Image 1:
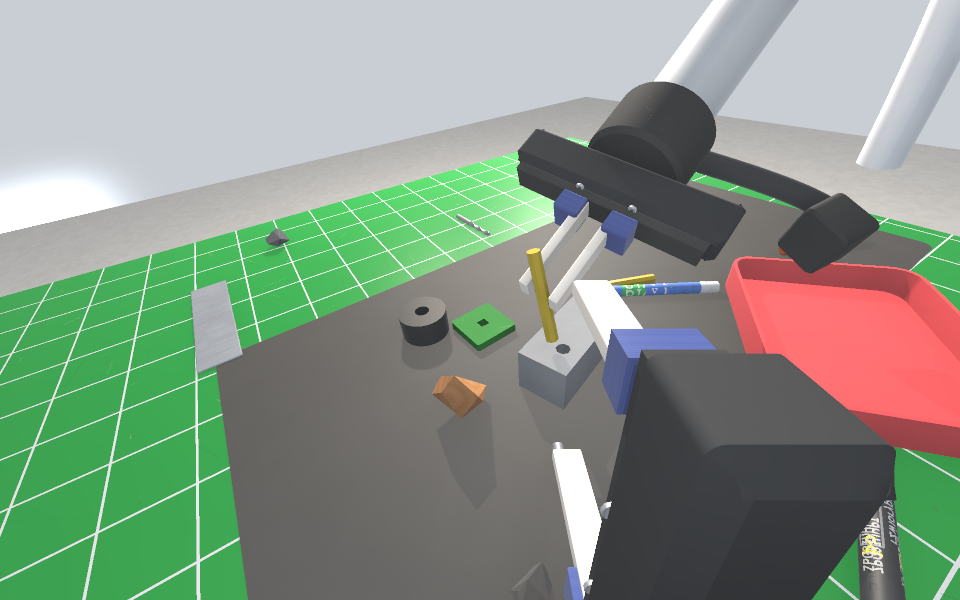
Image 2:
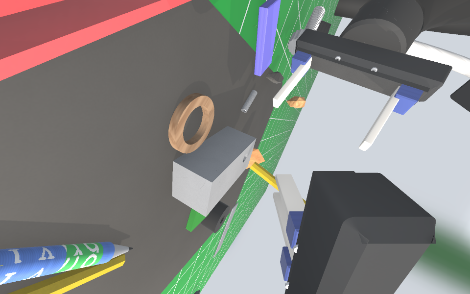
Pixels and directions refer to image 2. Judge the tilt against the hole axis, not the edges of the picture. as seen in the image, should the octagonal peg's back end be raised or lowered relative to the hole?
it should be raised.
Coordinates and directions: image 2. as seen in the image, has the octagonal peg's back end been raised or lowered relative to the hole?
it's been lowered.
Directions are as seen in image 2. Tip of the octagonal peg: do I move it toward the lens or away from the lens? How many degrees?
Away from the lens, 7°
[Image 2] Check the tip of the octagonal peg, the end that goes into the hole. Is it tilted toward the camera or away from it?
Toward the camera
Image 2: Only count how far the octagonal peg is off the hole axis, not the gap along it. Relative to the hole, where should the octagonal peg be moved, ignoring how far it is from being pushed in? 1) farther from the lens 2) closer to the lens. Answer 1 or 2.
2
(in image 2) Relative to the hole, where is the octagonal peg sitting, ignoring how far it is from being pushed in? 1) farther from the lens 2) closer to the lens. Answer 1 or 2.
1
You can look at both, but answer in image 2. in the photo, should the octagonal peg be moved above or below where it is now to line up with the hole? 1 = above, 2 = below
1
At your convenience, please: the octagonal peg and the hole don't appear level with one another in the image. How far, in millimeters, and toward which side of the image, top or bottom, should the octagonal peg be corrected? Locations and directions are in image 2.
Toward the top, 2.8 mm
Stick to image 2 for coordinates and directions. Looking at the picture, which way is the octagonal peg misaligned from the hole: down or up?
Down
